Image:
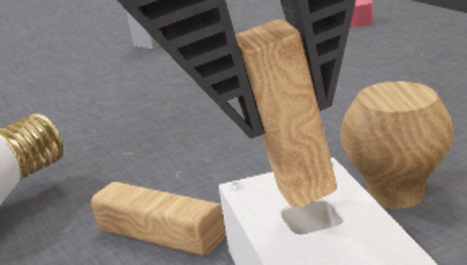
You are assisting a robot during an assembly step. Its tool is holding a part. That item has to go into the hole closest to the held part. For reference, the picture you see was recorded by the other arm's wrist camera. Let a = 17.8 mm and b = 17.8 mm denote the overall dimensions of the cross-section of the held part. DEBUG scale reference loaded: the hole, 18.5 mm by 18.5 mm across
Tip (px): [307, 188]
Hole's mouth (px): [311, 215]
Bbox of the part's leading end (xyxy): [277, 168, 339, 209]
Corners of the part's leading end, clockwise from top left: [277, 187], [320, 168], [339, 190], [293, 209]
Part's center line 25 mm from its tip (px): [289, 125]
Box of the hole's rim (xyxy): [277, 197, 346, 235]
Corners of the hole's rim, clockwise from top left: [277, 209], [325, 197], [346, 222], [295, 235]
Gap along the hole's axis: 10 mm
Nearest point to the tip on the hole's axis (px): [309, 191]
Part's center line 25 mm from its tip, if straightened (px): [302, 121]
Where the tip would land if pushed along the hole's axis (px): [309, 213]
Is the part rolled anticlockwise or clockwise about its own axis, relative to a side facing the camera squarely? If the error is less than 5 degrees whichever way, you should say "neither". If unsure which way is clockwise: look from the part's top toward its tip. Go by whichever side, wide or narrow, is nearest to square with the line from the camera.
Anticlockwise
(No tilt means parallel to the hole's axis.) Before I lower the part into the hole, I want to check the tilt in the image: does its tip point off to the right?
Yes
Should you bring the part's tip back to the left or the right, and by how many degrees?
The left, 10°
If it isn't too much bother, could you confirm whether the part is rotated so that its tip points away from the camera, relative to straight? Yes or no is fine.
Yes
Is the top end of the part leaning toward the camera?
Yes
